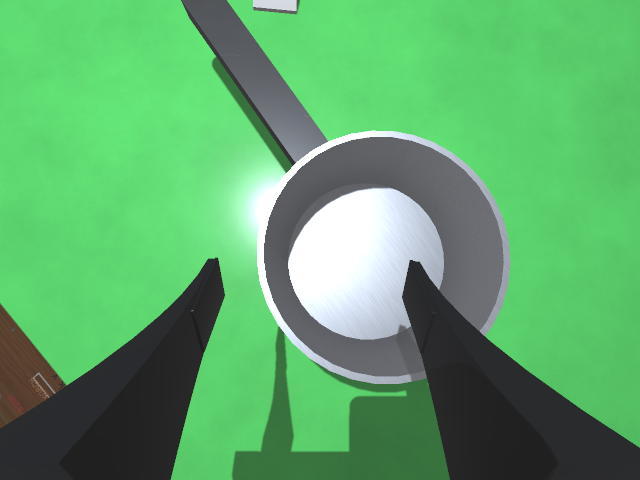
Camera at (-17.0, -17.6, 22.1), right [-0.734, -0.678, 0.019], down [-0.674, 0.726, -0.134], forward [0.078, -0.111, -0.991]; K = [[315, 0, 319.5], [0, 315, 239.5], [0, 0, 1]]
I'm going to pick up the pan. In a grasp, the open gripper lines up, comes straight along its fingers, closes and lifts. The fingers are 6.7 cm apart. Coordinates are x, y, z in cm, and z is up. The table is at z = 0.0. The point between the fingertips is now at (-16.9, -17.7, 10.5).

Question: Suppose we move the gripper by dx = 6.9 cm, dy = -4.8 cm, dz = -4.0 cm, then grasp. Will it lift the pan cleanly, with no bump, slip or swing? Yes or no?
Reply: No

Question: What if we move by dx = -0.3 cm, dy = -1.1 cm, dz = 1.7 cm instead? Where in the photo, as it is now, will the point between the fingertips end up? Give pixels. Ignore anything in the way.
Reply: (344, 257)

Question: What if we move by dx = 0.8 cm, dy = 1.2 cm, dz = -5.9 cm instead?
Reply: (288, 285)
